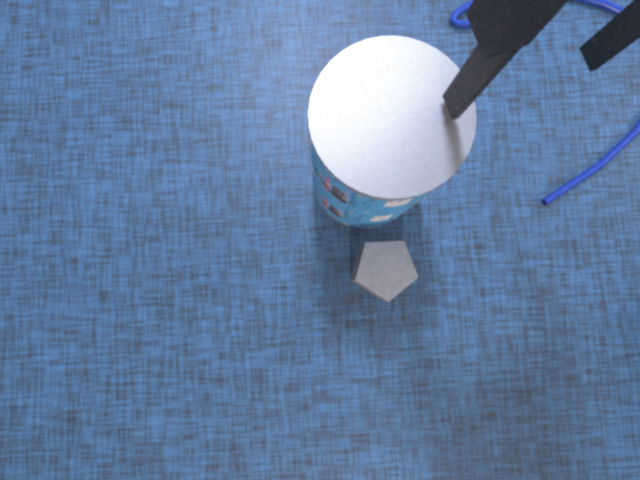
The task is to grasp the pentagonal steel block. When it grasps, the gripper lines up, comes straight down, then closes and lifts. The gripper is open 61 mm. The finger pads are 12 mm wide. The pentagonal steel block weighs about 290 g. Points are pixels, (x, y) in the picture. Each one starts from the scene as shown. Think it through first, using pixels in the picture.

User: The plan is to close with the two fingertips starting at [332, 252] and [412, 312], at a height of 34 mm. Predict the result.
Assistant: Way in: clear.
The fingers overlap it by 5 mm from their tips.
Width at the pads: 29 mm
Once gripped, the pads press on it about 20° from head-on.
Weight: about 290 g
Center of mass: [381, 268], 12 mm horizontally from the middle of where it's gripped
The pads can hold that.
Answer: It's held firmly, and lifts cleanly.

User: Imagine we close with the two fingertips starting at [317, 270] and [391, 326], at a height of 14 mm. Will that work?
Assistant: Way in: clear.
Between the pads: nothing. They close 3 mm to the side of it.
Answer: No

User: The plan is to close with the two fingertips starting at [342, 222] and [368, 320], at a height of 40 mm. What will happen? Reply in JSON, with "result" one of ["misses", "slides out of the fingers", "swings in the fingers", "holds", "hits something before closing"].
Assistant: Way in: a finger hits the can at [361, 191].
Answer: {"result": "hits something before closing"}
